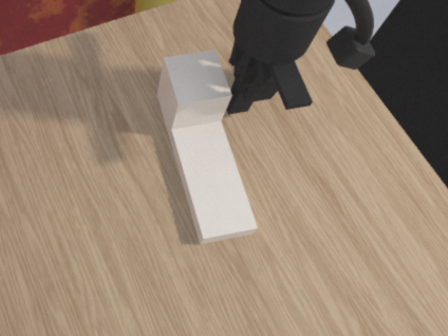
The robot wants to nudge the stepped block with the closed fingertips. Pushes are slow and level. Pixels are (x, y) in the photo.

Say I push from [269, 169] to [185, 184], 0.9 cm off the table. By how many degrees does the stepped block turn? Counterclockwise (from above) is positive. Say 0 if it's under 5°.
-38
